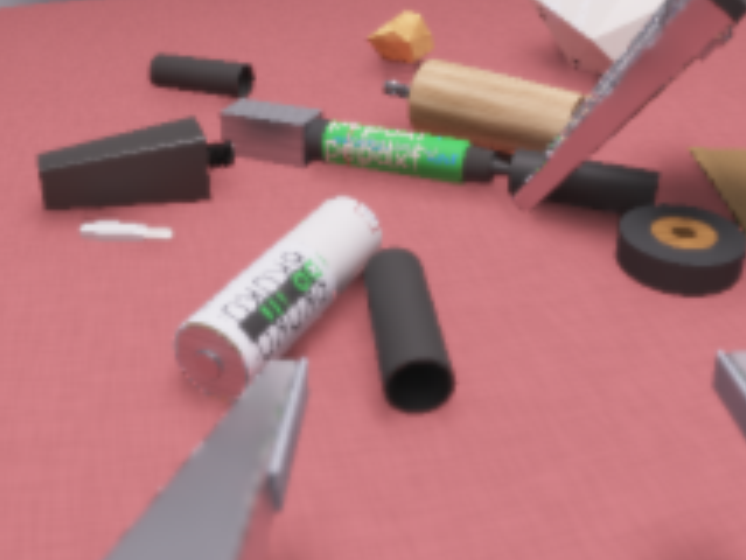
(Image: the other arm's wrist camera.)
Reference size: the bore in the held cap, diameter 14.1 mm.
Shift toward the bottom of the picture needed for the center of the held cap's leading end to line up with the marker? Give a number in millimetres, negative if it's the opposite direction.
-0.3

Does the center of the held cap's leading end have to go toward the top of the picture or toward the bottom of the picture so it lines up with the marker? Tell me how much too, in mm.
0.3 mm up

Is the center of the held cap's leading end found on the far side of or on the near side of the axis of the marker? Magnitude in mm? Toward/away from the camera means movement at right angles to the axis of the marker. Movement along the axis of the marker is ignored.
Unclear from this view: probably between 15.0 mm to the near side and 10.0 mm to the far side. I'd look again from closer, or from another side.

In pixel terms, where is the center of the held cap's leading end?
(513, 171)

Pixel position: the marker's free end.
(510, 170)

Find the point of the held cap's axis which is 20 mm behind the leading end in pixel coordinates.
(571, 181)

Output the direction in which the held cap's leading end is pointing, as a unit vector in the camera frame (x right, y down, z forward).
[-0.94, -0.16, 0.29]

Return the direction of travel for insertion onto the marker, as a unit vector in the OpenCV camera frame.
[-0.95, -0.16, 0.28]

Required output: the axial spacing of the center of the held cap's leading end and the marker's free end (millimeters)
1.3

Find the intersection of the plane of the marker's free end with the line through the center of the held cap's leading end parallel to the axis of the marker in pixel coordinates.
(510, 171)

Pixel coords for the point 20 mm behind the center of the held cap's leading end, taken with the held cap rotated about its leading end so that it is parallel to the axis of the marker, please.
(571, 181)
